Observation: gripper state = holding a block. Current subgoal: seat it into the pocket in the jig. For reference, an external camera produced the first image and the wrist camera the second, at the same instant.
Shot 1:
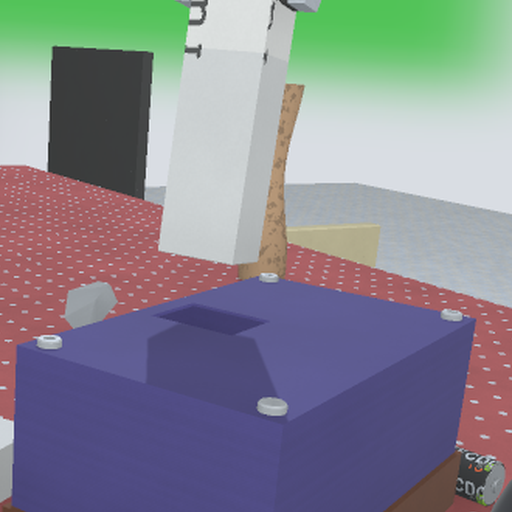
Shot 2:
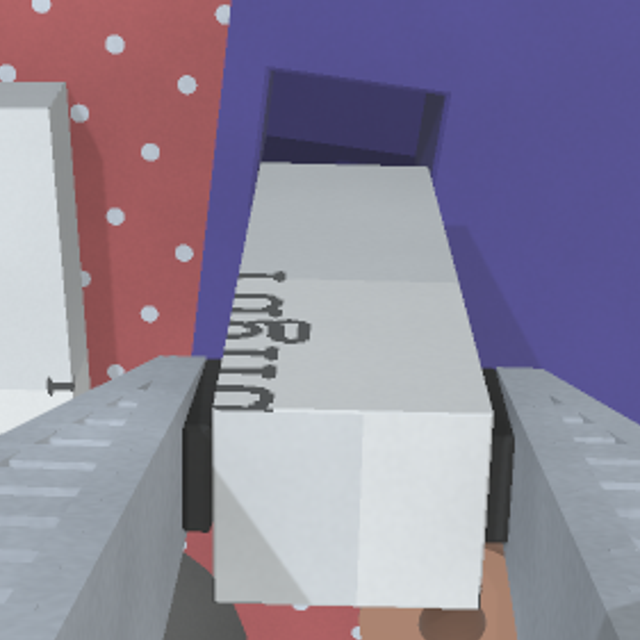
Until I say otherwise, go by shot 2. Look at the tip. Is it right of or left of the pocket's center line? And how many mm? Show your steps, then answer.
Tip at [342, 228], pocket at [347, 153]
Gap along the axis ≈ 17.6 mm
Pushed straight in, it lands at [344, 183]
Its miss has a component of 2.6 px left
Scale that way ≈ 7.21 px/mm
Offset = 2.6 / 7.21 = 0.4 mm
Answer: left, 0.4 mm
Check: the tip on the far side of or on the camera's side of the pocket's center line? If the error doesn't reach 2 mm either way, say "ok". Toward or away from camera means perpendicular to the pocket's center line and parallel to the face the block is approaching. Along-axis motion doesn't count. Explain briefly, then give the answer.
Shot 2: tip at [342, 228], pocket at [347, 153]
Shot 1: tip at [208, 256], pocket at [211, 318]
Let g be the gap along the axis, d the offset away from shot 2's camera, and s the offset to the right in shot 2
s ≈ -0.4 mm
In shot 2 it looks 9.6 mm out along the axis: 0.31 g + 0.95 d = 9.6
In shot 1 it looks 16.0 mm out along the axis: 0.97 g - 0.23 d - 0.11 s = 16.0
Solving: g = 17.5 mm, d = 4.4 mm
Answer: far side
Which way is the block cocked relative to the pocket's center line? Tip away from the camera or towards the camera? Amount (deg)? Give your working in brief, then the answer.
Tip at [342, 228]
50 mm back along its center line: [345, 356]
If it were straight, that would be at [335, 404]
The difference has a component of 47.2 px towards the camera
At about 8.95 px/mm, that's 47.2 / 8.95 = 5.3 mm
Its back end leans asin(5.3 / 50) = 6° that way, so its tip points away from the camera
Answer: away, 6 deg
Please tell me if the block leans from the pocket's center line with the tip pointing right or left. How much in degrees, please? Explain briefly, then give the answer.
Tip at [342, 228]
50 mm back along its center line: [345, 356]
If it were straight, that would be at [335, 404]
The difference has a component of 8.1 px right
At about 9.98 px/mm, that's 8.1 / 9.98 = 0.8 mm
Its back end leans asin(0.8 / 50) = 1° that way, so its tip points left
Answer: left, 1 deg
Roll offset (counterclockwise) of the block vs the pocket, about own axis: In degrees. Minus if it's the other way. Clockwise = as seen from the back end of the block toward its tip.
+7
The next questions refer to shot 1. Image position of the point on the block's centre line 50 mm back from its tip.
[236, 61]
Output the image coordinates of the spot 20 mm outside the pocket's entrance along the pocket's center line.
[217, 245]
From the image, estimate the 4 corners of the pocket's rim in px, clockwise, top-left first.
[154, 315], [193, 303], [267, 321], [230, 334]
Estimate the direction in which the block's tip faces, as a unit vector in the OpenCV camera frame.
[-0.13, 0.97, 0.19]
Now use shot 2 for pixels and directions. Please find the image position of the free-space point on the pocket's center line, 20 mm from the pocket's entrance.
[346, 202]
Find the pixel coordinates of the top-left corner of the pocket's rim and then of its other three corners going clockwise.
[270, 71], [445, 96], [421, 230], [252, 207]
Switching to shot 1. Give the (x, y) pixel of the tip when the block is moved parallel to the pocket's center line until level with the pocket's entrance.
[202, 321]
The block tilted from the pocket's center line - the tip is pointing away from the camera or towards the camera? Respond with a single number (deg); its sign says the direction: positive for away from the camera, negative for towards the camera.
-5
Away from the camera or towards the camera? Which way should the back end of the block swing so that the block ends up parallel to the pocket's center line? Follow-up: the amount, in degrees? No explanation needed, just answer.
towards, 5 deg
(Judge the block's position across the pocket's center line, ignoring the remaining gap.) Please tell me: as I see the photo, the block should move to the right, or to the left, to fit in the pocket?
To the right
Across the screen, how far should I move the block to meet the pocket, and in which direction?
2.2 mm to the right
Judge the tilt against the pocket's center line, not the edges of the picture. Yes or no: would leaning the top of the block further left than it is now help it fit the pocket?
yes
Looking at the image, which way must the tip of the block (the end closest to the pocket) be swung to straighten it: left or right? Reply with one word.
right
